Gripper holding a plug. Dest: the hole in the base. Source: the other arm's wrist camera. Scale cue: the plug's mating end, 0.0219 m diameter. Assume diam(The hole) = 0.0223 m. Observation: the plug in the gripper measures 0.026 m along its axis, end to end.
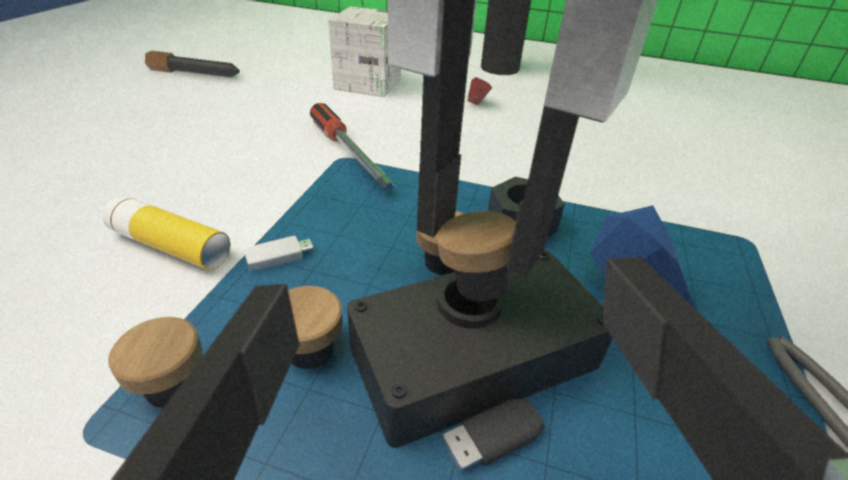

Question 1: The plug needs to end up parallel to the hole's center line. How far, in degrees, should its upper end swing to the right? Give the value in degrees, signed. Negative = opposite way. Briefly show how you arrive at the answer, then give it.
Bottom at (483, 284)
20 mm back along its center line: (478, 242)
If it were straight, that would be at (489, 246)
The difference has a component of 12.0 px to the left
At about 2.66 px/mm, that's 12.0 / 2.66 = 4.5 mm
Its upper end leans asin(4.5 / 20) = 13° that way, so its bottom points to the right
Final answer: 13
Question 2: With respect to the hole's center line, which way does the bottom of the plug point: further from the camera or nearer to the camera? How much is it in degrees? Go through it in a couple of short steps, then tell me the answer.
Bottom at (483, 284)
20 mm back along its center line: (478, 242)
If it were straight, that would be at (489, 246)
The difference has a component of 3.1 px further from the camera
At about 1.64 px/mm, that's 3.1 / 1.64 = 1.9 mm
Its upper end leans asin(1.9 / 20) = 5° that way, so its bottom points nearer to the camera
Final answer: nearer, 5°
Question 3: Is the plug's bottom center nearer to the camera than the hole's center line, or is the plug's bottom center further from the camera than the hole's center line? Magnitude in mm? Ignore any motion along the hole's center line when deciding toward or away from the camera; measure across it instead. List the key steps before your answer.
Bottom at (483, 284), hole at (470, 295)
Gap along the axis ≈ 9.1 mm
Pushed straight in, it lands at (480, 300)
Its miss has a component of 2.9 px nearer to the camera
Scale that way ≈ 1.7 px/mm
Offset = 2.9 / 1.7 = 1.7 mm
Final answer: nearer, 1.7 mm
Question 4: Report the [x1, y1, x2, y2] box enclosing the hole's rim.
[444, 277, 496, 315]
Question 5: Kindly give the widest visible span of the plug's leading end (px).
51 px
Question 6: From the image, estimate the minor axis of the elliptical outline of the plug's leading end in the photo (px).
30 px
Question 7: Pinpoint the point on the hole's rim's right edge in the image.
(497, 300)
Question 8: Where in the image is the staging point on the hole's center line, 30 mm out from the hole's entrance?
(478, 240)
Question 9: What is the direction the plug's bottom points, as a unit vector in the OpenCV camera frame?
[0.16, 0.85, 0.51]
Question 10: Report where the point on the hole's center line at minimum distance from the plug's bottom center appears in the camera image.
(472, 280)
